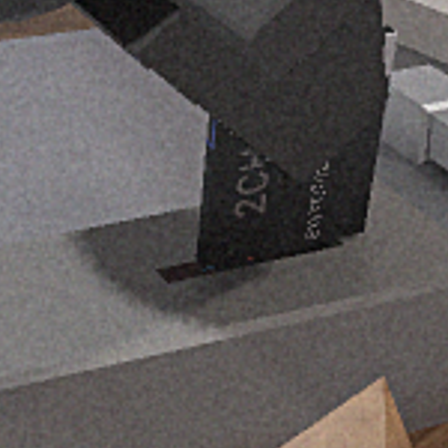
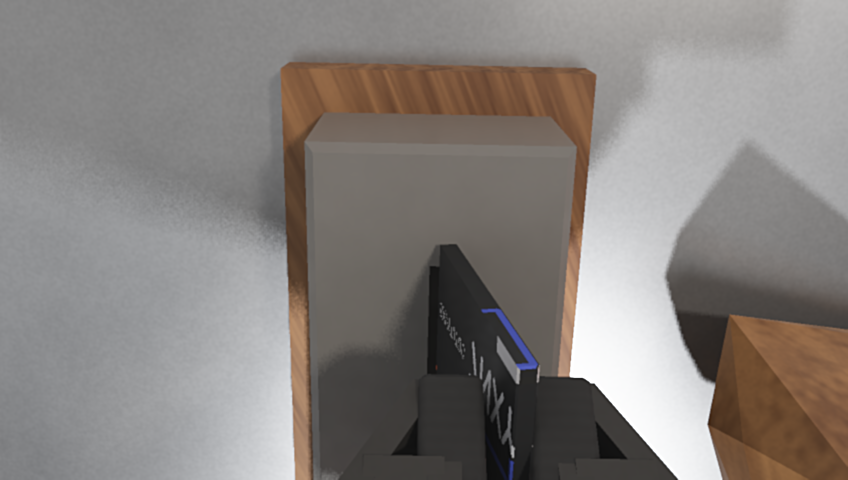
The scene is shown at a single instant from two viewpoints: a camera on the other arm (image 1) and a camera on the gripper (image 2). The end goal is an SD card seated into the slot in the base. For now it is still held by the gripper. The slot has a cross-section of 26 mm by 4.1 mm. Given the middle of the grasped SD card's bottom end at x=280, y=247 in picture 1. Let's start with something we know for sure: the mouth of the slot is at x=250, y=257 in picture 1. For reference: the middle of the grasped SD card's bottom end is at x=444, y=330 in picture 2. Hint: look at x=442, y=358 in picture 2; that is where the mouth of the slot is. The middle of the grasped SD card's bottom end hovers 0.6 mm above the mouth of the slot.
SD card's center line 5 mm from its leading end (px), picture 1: x=284, y=218
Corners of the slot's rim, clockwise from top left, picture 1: x=154, y=269, x=329, y=232, x=344, y=245, x=167, y=283
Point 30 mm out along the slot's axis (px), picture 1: x=256, y=47
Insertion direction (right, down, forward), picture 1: [0.05, 0.89, 0.44]
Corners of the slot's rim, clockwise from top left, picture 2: x=429, y=266, x=461, y=266, x=454, y=443, x=425, y=443
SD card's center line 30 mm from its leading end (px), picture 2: x=514, y=467
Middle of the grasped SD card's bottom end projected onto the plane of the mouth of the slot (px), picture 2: x=444, y=328
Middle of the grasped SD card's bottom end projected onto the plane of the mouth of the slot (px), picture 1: x=280, y=251

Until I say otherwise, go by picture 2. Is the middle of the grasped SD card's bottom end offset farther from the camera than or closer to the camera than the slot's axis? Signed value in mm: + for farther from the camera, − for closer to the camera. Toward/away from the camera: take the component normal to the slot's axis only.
-4

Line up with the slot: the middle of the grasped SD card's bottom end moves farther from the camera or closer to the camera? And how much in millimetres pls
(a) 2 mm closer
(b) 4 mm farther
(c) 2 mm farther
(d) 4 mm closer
b

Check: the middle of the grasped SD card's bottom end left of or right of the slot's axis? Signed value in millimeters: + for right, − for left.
+1

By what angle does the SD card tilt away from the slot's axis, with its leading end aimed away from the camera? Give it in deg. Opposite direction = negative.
-2.4

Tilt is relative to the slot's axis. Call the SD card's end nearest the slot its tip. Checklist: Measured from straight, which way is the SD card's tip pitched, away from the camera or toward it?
The tip is pitched 2.4° toward the camera.

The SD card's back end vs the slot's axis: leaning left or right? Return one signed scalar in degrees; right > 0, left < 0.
+11.2

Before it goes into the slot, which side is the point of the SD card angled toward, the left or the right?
It's angled toward the left.

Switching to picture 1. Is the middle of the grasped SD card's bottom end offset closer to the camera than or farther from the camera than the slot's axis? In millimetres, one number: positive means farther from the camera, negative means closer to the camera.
+2

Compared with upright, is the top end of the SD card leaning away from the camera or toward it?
toward

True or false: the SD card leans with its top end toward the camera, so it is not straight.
True
